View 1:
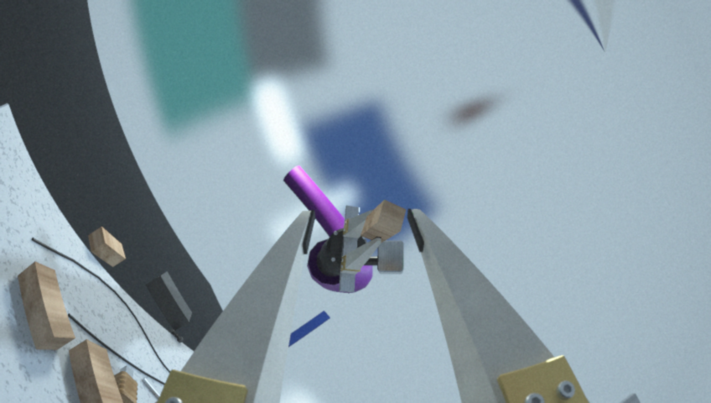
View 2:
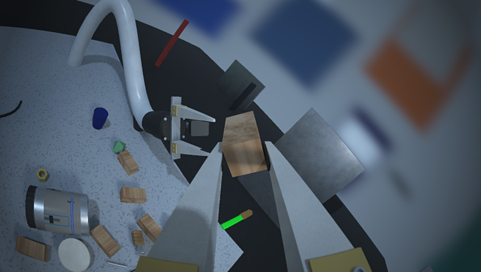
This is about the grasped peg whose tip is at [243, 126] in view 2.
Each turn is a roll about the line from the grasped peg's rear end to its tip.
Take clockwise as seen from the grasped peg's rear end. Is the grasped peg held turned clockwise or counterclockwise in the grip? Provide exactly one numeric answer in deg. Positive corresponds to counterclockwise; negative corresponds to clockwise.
15

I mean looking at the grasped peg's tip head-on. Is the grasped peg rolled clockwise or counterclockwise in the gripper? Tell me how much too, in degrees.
Clockwise, 15 deg

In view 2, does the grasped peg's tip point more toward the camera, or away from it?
Away

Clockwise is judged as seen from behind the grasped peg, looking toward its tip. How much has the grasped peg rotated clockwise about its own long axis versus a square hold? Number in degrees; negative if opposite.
-15
